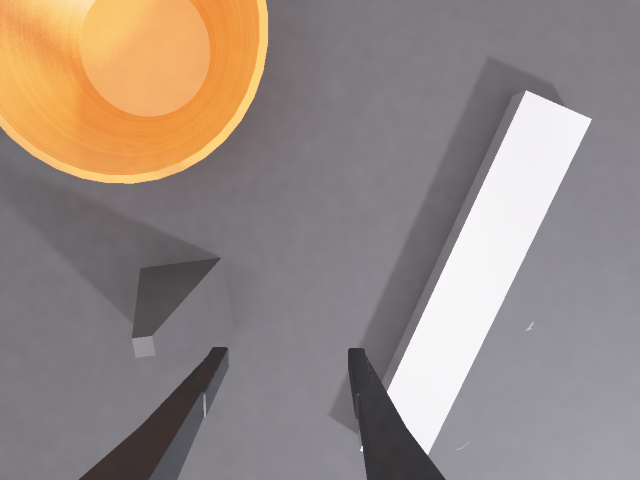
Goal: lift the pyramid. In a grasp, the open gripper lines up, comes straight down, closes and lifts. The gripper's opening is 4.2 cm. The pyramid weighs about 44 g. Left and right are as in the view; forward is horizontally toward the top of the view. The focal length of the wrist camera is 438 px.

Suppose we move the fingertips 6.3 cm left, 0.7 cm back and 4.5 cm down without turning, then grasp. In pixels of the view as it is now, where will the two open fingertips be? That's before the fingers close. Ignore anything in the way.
(111, 330) and (203, 330)

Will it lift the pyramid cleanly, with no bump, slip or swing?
Yes
